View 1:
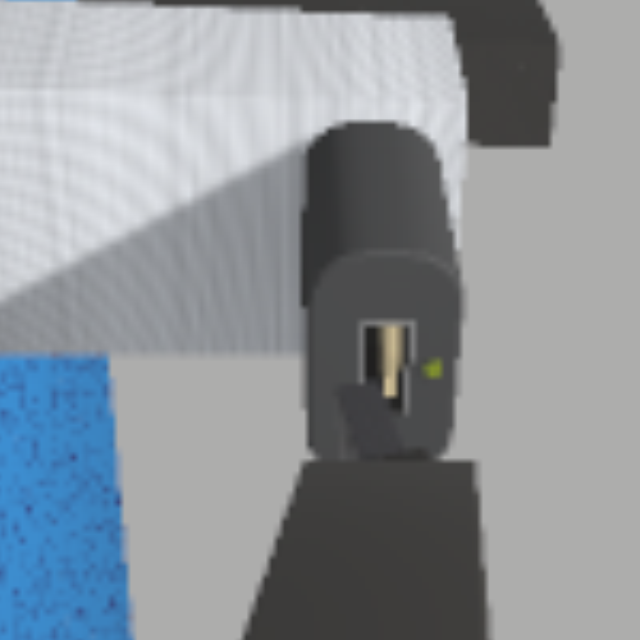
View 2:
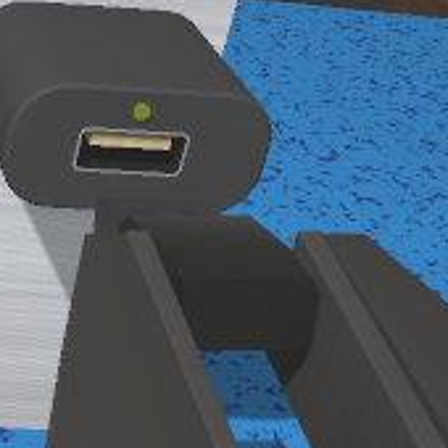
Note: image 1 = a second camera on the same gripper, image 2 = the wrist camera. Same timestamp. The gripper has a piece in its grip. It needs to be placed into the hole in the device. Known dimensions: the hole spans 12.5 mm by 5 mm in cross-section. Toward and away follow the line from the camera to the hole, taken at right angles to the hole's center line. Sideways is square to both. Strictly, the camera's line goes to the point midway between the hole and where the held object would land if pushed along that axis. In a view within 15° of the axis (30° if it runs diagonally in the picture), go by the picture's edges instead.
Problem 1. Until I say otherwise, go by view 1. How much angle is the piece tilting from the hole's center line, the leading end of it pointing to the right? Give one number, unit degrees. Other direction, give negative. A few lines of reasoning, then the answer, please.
Leading end at (358, 426)
10 mm back along its center line: (383, 491)
If it were straight, that would be at (363, 492)
The difference has a component of 19.5 px to the right
At about 10.33 px/mm, that's 19.5 / 10.33 = 1.9 mm
Its tail end leans asin(1.9 / 10) = 11° that way, so its leading end points to the left
Final answer: -11
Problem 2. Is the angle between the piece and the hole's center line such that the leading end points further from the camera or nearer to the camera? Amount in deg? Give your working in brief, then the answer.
Leading end at (358, 426)
10 mm back along its center line: (383, 491)
If it were straight, that would be at (363, 492)
The difference has a component of 1.6 px further from the camera
At about 7.44 px/mm, that's 1.6 / 7.44 = 0.2 mm
Its tail end leans asin(0.2 / 10) = 1° that way, so its leading end points nearer to the camera
Final answer: 1° nearer
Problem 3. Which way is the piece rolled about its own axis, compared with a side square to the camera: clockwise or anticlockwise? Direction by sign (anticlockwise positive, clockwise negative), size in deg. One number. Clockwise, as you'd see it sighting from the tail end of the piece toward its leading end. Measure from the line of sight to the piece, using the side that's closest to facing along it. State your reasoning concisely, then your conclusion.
Across its leading end, its midline runs from (337, 430) to (380, 421)
Square to the camera, that would run from (338, 433) to (379, 418)
So it's rolled about 12° clockwise
Final answer: -12
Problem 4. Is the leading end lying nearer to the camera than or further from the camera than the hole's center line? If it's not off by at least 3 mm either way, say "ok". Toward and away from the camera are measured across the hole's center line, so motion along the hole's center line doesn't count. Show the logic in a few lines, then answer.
View 1: leading end at (358, 426), hole at (384, 367)
View 2: leading end at (146, 215), hole at (130, 152)
Let g be the gap along the axis, d the offset away from view 1's camera, and s the offset to the right in view 1
s ≈ -3.2 mm
In view 1 it looks 5.7 mm out along the axis: 0.62 g + 0.78 d + 0.01 s = 5.7
In view 2 it looks -2.1 mm across the axis (right is positive): 0.84 d + 0.55 s = -2.1
Solving: g = 9.8 mm, d = -0.4 mm
Final answer: ok
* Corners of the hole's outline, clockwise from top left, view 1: (363, 321), (410, 321), (405, 411), (359, 412)
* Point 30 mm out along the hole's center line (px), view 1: (404, 568)
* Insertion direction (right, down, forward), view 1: [-0.16, -0.63, 0.76]
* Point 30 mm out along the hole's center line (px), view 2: (209, 284)
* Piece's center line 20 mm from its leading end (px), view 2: (208, 276)
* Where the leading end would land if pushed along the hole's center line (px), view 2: (124, 176)
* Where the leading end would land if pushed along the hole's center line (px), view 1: (354, 367)
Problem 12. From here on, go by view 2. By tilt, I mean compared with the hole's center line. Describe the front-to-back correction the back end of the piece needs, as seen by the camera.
Leaning away from the camera
